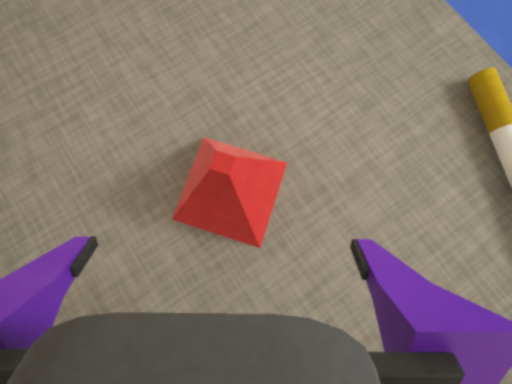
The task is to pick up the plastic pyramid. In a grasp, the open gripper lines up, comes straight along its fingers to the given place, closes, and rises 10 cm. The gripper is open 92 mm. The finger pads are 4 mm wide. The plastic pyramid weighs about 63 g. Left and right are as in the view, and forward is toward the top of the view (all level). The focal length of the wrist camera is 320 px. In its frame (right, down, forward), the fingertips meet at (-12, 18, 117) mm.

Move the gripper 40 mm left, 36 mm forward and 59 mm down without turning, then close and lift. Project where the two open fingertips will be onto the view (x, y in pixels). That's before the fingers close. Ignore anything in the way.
(83, 186) and (245, 188)

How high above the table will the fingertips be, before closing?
20 mm

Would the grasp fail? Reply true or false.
true

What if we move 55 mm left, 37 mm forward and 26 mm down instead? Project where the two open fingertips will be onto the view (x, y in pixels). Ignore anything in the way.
(15, 166) and (212, 168)

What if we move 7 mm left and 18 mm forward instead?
(85, 191) and (328, 194)

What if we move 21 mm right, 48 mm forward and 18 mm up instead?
(149, 95) and (416, 99)

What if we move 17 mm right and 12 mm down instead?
(155, 243) and (384, 245)

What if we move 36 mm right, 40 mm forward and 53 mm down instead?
(217, 175) and (383, 177)

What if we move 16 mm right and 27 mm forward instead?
(148, 169) and (387, 171)
